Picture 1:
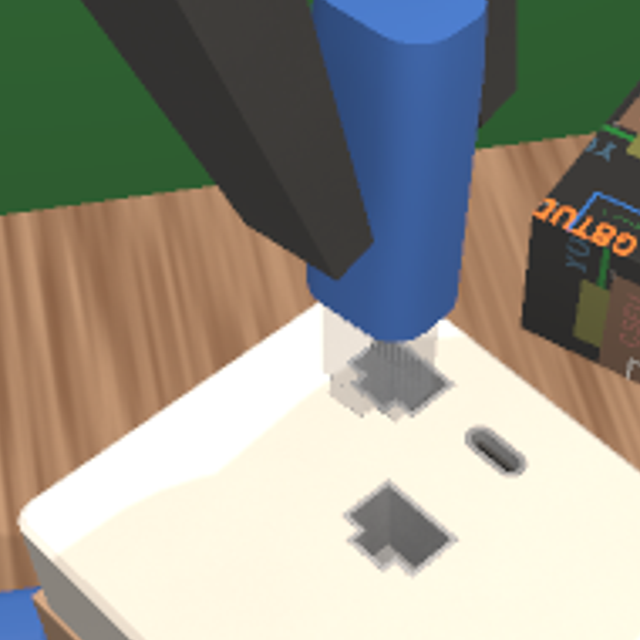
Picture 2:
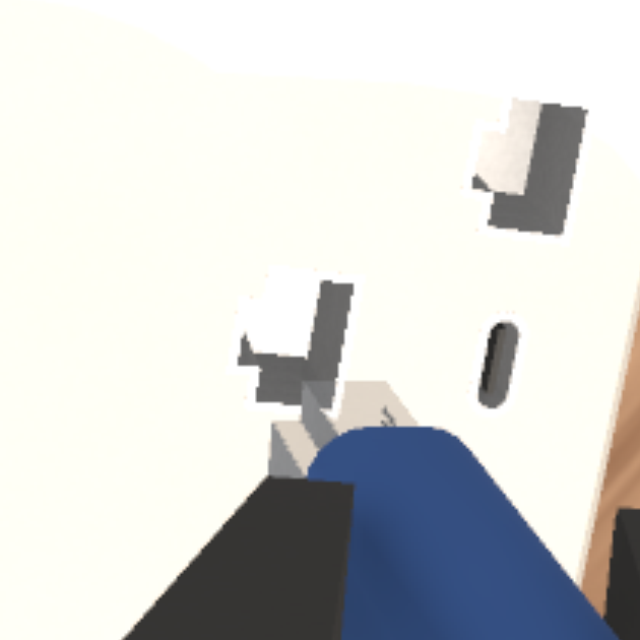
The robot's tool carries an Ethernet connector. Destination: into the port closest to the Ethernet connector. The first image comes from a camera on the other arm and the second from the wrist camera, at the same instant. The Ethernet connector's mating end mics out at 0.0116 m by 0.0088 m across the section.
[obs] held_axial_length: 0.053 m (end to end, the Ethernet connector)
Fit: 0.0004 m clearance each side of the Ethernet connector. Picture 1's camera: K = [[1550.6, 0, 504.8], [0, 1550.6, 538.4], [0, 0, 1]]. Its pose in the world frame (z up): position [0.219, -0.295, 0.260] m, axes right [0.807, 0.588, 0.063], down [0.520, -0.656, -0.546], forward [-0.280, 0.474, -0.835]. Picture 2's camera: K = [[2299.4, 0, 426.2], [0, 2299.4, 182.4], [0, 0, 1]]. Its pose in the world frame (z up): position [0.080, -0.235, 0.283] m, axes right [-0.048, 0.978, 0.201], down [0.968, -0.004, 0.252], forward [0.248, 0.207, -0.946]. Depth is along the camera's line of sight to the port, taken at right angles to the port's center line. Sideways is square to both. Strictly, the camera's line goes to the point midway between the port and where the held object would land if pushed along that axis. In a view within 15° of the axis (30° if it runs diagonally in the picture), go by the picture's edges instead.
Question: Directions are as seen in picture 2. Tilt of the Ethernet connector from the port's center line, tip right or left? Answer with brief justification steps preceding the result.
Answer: Tip at (337, 449)
30 mm back along its center line: (442, 613)
If it were straight, that would be at (412, 612)
The difference has a component of 27.5 px right
At about 15.12 px/mm, that's 27.5 / 15.12 = 1.8 mm
Its tail end leans asin(1.8 / 30) = 3° that way, so its tip points left
Final answer: left
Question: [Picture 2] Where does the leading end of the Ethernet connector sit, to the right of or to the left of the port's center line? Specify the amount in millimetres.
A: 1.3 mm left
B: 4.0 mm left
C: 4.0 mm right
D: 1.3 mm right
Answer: A
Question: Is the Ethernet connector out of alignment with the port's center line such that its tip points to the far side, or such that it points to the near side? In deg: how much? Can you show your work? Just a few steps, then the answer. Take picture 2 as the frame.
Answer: Tip at (337, 449)
30 mm back along its center line: (442, 613)
If it were straight, that would be at (412, 612)
The difference has a component of 14.5 px to the far side
At about 13.51 px/mm, that's 14.5 / 13.51 = 1.1 mm
Its tail end leans asin(1.1 / 30) = 2° that way, so its tip points to the near side
Final answer: 2 degrees to the near side
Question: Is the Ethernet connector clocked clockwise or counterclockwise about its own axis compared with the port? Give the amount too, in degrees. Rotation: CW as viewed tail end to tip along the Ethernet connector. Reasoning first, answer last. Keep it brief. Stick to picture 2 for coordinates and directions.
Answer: Across its tip, its midline runs from (282, 449) to (391, 448)
Matched to the port, that would run from (283, 444) to (390, 453)
So it's rolled about 5° counterclockwise
Final answer: 5 degrees counterclockwise
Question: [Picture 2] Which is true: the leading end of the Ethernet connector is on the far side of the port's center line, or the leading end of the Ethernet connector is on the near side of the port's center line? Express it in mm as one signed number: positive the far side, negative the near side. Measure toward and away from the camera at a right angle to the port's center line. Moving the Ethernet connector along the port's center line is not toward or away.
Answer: -2.8
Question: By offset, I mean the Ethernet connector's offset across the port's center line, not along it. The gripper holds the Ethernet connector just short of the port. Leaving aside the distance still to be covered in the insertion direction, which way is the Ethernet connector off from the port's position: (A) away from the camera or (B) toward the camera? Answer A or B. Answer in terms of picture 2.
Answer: B
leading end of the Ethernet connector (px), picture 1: (376, 382)
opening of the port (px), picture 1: (400, 527)
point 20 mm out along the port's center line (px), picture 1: (401, 439)
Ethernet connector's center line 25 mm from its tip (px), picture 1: (386, 223)
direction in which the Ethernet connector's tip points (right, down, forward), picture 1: [-0.11, 0.59, 0.80]
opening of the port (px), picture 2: (304, 342)
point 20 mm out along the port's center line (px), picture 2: (340, 418)
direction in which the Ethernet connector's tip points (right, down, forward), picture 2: [-0.27, -0.26, 0.93]
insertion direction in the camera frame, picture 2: [-0.20, -0.25, 0.95]
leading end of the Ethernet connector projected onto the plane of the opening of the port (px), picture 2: (279, 322)
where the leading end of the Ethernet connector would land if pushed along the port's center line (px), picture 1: (377, 531)
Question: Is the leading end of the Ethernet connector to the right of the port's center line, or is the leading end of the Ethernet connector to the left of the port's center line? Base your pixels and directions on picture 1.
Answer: left
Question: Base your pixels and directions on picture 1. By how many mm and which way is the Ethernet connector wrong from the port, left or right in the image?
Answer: 3.0 mm left
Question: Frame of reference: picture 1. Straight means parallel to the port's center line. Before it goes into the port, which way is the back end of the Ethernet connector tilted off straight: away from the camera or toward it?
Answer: The back end is tilted 3° away from the camera.
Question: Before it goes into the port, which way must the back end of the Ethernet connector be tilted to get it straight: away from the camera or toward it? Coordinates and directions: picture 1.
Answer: The back end must be tilted 3° toward the camera.
